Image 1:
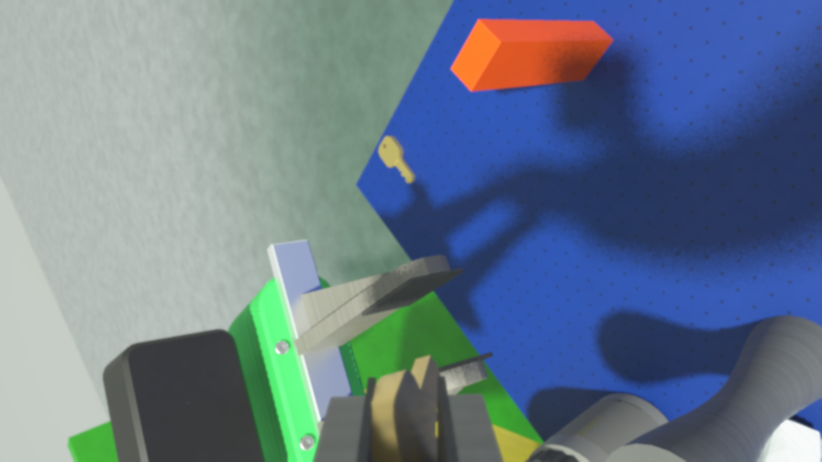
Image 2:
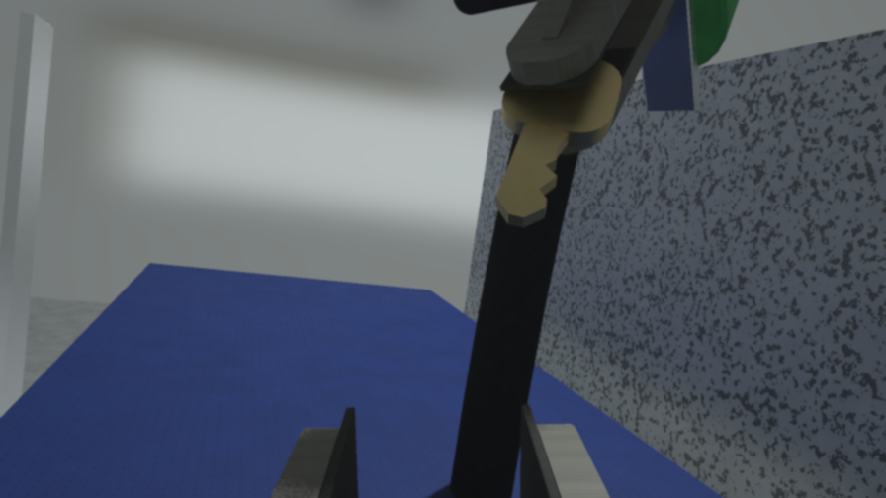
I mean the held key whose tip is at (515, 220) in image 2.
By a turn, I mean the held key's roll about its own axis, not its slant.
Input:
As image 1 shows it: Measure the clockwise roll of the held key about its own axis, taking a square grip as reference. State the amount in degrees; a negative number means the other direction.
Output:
-18

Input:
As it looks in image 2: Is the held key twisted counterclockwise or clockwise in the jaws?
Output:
clockwise

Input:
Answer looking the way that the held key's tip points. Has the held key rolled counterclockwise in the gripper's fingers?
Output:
yes
